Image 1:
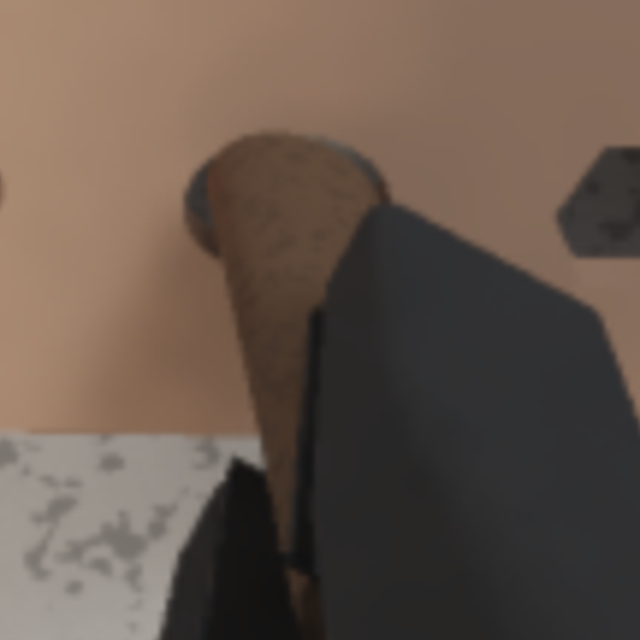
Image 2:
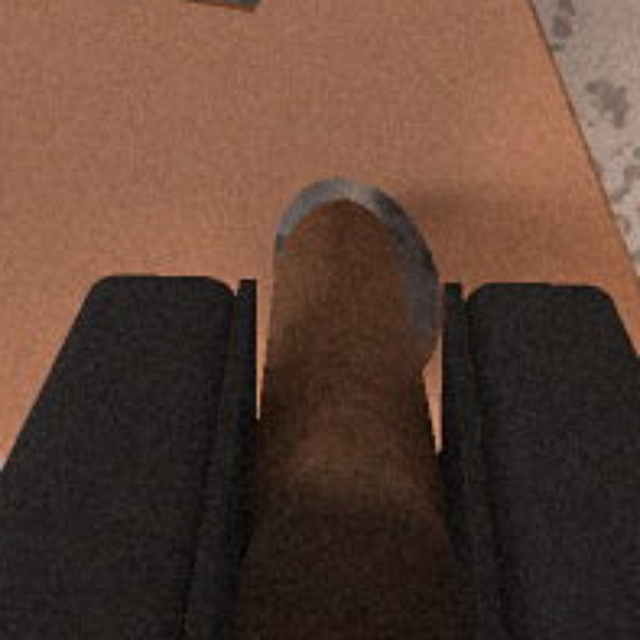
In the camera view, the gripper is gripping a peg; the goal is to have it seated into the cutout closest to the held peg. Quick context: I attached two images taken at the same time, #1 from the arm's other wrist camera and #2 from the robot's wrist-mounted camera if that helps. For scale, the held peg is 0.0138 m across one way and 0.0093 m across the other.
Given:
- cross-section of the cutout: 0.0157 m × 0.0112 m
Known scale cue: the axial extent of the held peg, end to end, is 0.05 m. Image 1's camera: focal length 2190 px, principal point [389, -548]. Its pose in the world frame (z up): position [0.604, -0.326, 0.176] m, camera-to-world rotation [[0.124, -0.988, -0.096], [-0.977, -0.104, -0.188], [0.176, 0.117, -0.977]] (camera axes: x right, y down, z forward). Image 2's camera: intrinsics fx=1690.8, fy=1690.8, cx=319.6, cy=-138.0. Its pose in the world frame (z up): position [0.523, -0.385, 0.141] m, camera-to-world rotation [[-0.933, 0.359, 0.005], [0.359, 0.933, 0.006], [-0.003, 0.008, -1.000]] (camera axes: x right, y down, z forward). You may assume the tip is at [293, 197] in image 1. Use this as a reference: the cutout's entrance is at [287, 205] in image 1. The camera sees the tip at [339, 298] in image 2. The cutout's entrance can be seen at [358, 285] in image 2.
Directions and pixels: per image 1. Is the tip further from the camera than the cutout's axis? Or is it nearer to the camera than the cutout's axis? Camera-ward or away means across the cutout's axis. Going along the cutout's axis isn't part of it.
Nearer
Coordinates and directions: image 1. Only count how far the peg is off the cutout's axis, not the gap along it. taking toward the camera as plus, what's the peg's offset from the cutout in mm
+1 mm
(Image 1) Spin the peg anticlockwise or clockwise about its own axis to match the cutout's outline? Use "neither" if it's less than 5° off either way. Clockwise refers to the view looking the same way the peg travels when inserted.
Anticlockwise
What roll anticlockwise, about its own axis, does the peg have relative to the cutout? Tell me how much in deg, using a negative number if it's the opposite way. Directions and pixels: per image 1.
-22
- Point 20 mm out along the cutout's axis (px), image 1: [327, 343]
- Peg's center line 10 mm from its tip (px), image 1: [312, 262]
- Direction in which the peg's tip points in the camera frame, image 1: [-0.18, -0.12, 0.98]
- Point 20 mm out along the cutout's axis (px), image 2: [364, 372]
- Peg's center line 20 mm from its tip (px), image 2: [342, 390]
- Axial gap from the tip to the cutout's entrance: 0.2 cm
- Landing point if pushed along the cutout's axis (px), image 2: [339, 291]
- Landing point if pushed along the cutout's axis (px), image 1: [290, 187]
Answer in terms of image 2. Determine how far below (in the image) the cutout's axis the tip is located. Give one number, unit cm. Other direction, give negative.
0.0
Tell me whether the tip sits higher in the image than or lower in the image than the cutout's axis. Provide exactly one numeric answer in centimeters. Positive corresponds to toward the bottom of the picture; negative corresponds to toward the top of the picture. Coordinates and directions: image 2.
0.0
